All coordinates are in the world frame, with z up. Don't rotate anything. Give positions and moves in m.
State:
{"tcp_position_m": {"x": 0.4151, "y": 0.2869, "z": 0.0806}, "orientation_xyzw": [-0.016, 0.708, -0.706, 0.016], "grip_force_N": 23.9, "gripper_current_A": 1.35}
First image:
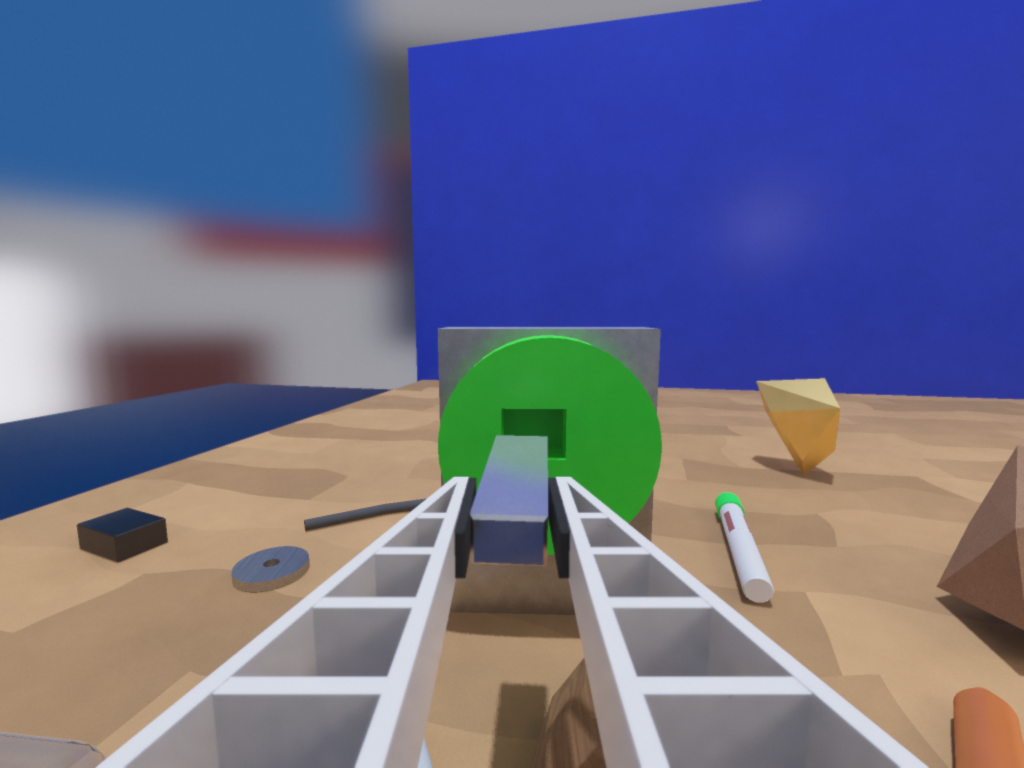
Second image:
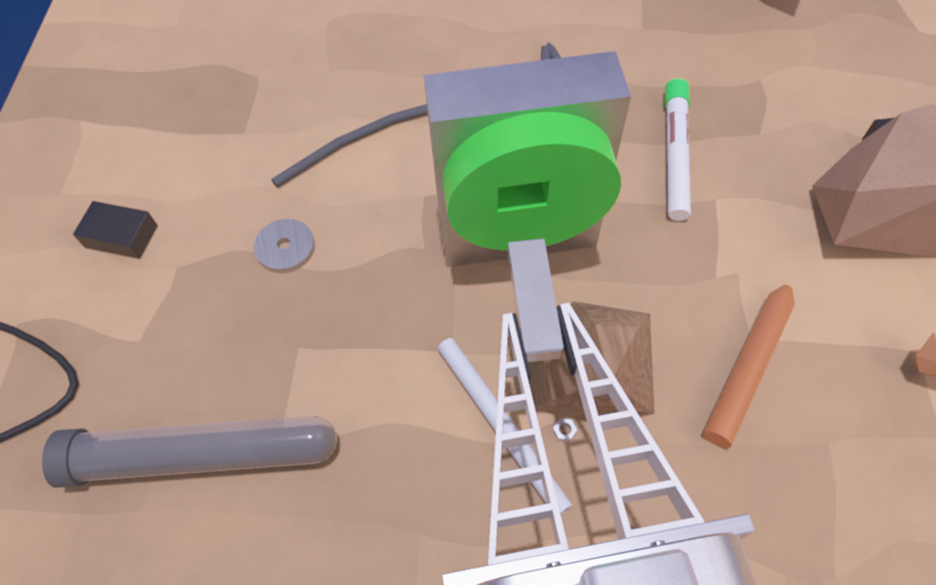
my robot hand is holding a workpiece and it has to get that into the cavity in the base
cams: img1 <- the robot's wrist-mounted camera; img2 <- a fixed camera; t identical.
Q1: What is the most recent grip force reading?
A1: 23.9 N

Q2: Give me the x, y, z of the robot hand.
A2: {"x": 0.4151, "y": 0.2869, "z": 0.0806}

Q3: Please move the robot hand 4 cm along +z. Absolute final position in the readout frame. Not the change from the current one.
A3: {"x": 0.4151, "y": 0.2869, "z": 0.1206}
